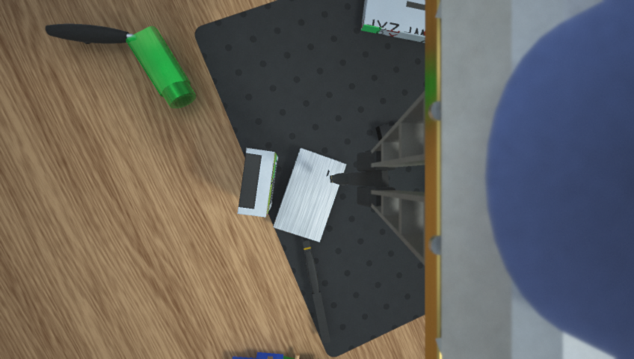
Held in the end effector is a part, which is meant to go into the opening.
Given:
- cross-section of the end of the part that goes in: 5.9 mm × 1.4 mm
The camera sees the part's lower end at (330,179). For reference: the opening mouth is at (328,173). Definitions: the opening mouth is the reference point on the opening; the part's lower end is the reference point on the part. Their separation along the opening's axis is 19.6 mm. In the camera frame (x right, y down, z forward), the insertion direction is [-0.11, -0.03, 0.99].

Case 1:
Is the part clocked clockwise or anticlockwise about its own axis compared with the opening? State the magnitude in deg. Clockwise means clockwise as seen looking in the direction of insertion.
Unclear from this view: probably between 5° clockwise and 29° anticlockwise. A closer look or another angle would help.
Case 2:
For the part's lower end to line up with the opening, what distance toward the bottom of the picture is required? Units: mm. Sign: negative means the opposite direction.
-4.6
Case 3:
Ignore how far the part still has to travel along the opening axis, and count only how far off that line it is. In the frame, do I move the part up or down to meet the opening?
up
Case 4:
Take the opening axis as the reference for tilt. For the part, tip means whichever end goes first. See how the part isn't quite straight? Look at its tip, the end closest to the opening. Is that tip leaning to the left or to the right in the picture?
Left
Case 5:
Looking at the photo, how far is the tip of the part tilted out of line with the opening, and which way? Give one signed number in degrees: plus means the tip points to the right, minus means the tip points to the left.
-6°
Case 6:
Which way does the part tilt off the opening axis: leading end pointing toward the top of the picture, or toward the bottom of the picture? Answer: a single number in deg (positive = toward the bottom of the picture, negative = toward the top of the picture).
1
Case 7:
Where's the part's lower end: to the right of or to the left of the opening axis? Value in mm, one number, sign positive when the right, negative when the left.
-1.1
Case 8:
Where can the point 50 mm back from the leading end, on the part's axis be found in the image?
(352,178)
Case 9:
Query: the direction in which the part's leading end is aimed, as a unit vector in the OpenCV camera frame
[-0.21, 0.00, 0.98]
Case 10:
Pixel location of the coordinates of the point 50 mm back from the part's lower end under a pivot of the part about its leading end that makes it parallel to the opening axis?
(344,180)
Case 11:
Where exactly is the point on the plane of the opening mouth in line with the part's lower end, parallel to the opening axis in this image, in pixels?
(326,178)
